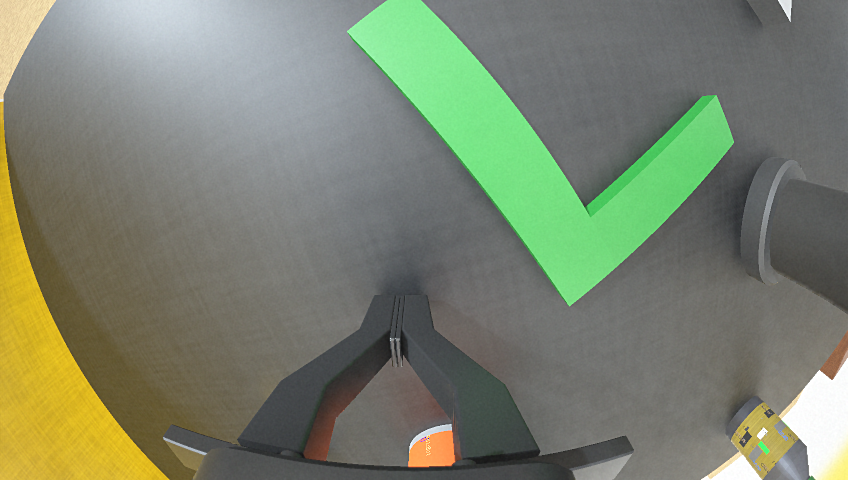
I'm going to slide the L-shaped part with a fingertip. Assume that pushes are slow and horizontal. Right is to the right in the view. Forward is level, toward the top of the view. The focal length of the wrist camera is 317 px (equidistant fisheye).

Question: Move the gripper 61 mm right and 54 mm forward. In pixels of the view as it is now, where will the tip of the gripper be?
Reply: (551, 185)

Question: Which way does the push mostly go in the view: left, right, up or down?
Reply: right

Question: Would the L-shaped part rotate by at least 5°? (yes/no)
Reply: no

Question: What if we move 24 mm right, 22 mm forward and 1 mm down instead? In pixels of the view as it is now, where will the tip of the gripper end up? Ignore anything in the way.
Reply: (458, 259)
